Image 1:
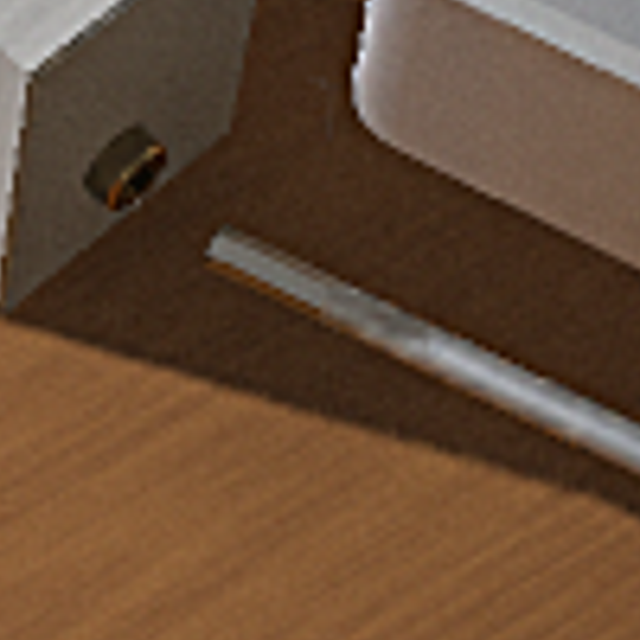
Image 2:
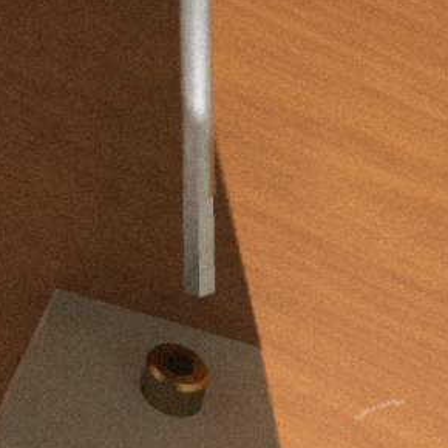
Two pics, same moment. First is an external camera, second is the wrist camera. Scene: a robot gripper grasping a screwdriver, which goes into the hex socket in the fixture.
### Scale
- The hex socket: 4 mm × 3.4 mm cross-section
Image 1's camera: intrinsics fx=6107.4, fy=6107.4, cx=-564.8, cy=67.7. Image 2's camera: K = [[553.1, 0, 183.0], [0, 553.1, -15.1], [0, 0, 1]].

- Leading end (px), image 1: (213, 244)
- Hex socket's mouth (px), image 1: (140, 181)
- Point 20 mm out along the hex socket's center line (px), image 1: (325, 343)
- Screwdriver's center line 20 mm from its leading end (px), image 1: (443, 355)
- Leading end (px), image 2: (199, 289)
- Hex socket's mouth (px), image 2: (178, 362)
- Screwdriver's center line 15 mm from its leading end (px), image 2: (197, 145)
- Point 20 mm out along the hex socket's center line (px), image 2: (230, 176)
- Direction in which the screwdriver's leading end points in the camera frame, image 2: [0.02, 1.00, 0.00]
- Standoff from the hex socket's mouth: 7.9 mm
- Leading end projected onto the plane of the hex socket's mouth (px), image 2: (178, 363)
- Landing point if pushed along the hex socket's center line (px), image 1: (140, 180)
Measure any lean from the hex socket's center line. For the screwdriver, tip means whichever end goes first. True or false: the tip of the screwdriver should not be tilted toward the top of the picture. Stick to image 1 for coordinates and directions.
False
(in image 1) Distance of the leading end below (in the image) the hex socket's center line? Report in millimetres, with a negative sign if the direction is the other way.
-0.1
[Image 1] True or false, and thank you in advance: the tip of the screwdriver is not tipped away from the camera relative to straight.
True
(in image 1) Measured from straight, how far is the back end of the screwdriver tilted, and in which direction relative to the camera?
7°, away from the camera
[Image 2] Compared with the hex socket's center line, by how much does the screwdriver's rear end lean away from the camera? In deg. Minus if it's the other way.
-4
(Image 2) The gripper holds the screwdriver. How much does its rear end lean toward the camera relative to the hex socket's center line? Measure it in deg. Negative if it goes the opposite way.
4
